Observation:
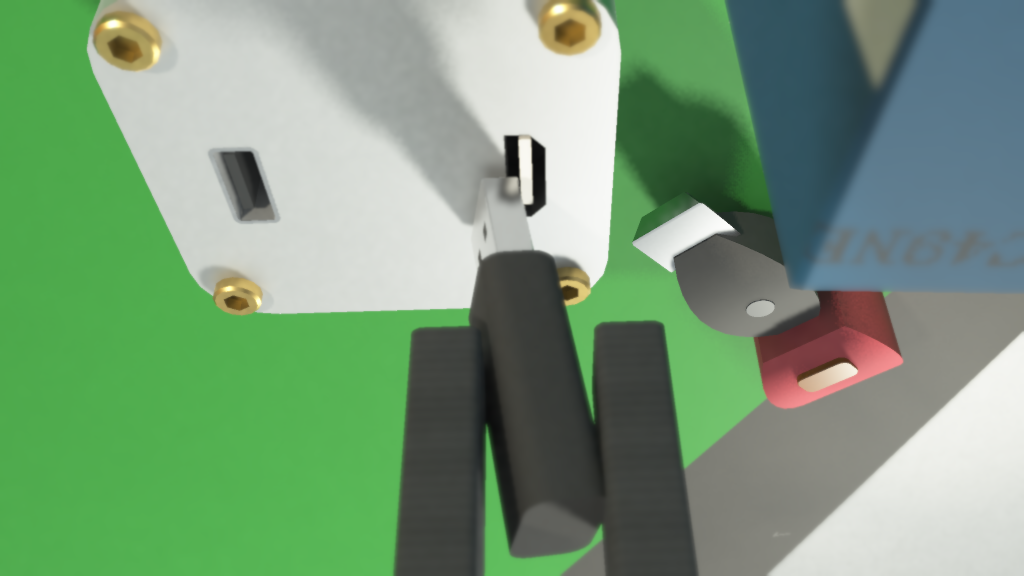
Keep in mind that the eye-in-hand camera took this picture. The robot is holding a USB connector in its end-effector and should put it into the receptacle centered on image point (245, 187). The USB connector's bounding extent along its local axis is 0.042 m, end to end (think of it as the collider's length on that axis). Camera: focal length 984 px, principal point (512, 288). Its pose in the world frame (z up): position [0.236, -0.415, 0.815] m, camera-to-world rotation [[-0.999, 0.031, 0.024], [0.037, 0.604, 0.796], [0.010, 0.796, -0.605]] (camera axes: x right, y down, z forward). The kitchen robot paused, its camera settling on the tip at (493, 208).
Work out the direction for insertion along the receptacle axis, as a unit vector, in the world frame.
[0.00, 0.00, -1.00]
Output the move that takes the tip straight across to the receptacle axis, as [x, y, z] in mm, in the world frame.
[30.0, -4.5, 0.0]
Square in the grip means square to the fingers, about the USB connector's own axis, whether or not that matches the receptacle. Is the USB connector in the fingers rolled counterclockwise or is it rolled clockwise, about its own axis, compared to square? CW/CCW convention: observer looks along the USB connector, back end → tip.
clockwise
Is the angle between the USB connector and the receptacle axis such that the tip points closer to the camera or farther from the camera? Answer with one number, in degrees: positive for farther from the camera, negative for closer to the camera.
-1
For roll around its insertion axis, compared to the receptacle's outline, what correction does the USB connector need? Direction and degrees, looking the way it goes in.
Counterclockwise 10°
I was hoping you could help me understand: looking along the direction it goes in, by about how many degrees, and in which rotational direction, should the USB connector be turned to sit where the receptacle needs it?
10° counterclockwise
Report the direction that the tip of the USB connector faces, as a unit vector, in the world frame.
[0.16, -0.06, -0.99]
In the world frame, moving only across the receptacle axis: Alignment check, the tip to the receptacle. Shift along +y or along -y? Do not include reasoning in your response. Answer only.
-y
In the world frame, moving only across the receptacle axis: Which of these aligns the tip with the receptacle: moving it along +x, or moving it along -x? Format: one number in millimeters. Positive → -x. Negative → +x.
-30
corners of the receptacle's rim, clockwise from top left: (211, 151), (252, 150), (276, 219), (239, 220)
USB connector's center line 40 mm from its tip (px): (555, 510)
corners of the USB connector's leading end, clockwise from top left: (481, 176), (517, 175), (504, 237), (470, 239)
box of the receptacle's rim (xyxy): [211, 150, 276, 220]
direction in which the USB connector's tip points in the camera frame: [-0.17, -0.81, 0.55]
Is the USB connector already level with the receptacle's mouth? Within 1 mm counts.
yes
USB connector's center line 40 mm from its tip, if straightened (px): (492, 507)
